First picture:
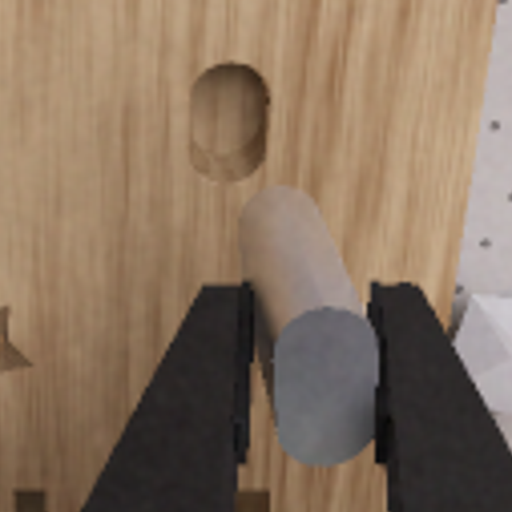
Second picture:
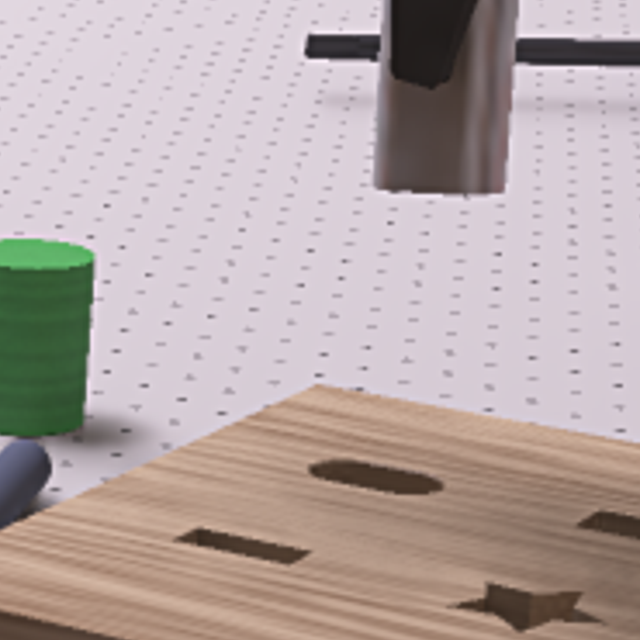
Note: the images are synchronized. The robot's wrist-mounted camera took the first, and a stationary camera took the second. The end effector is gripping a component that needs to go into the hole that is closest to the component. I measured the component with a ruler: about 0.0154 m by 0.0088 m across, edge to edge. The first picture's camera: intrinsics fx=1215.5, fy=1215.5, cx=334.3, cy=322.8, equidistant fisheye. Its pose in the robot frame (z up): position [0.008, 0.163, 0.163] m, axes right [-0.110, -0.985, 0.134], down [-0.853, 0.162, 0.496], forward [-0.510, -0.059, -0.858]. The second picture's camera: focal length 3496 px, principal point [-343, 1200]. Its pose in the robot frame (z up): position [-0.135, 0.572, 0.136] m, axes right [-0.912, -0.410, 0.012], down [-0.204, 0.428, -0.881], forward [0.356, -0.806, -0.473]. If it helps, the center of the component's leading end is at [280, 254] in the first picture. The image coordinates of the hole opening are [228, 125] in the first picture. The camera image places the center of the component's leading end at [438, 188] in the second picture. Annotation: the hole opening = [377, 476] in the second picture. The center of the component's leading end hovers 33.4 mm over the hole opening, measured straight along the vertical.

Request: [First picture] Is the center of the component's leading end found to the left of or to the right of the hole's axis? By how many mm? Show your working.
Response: Tip at [280, 254], hole at [228, 125]
Gap along the axis ≈ 33.4 mm
Pushed straight in, it lands at [256, 139]
Its miss has a component of 24.7 px to the right
Scale that way ≈ 7.72 px/mm
Offset = 24.7 / 7.72 = 3.2 mm
Final answer: Right, 3.2 mm

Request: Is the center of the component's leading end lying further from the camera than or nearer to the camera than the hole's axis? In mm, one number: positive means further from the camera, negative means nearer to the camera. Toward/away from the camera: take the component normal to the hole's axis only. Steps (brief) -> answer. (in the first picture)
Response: The first picture: tip at [280, 254], hole at [228, 125]
The second picture: tip at [438, 188], hole at [377, 476]
Let g be the gap along the axis, d the offset away from the first picture's camera, and s the offset to the right in the first picture
s ≈ 3.2 mm
In the first picture it looks 14.3 mm out along the axis: 0.35 g + 0.93 d - 0.03 s = 14.3
In the second picture it looks 32.9 mm out along the axis: 0.96 g - 0.05 d + 0.27 s = 32.9
Solving: g = 33.5 mm, d = 2.9 mm
Final answer: 2.9

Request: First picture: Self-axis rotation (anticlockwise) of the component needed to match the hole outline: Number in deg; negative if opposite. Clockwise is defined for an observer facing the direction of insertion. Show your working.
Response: Across its tip, its midline runs from [239, 257] to [321, 251]
Matched to the hole, that would run from [239, 254] to [321, 254]
So it's rolled about 6° anticlockwise
Final answer: -6

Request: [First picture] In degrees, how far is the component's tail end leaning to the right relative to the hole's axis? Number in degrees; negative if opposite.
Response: 3
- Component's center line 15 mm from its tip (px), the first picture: [301, 315]
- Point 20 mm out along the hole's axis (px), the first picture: [238, 186]
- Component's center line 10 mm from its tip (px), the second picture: [444, 97]
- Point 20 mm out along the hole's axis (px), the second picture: [395, 308]
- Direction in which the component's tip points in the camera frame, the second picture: [0.03, 0.91, 0.41]
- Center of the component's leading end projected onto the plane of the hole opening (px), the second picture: [405, 472]
